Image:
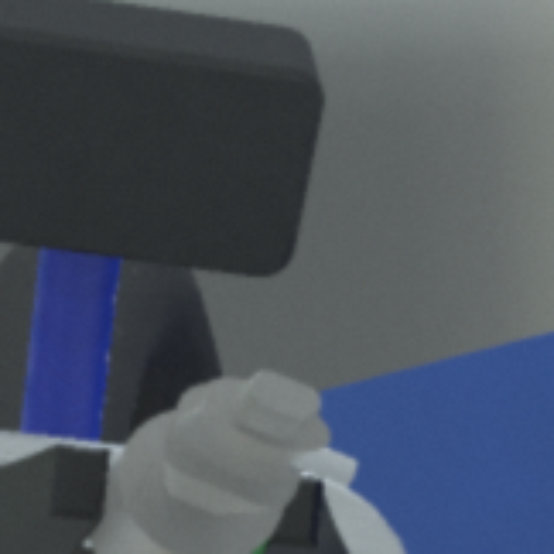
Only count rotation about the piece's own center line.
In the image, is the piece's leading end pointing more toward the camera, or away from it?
Toward
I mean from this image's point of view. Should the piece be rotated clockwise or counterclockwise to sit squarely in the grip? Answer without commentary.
Counterclockwise
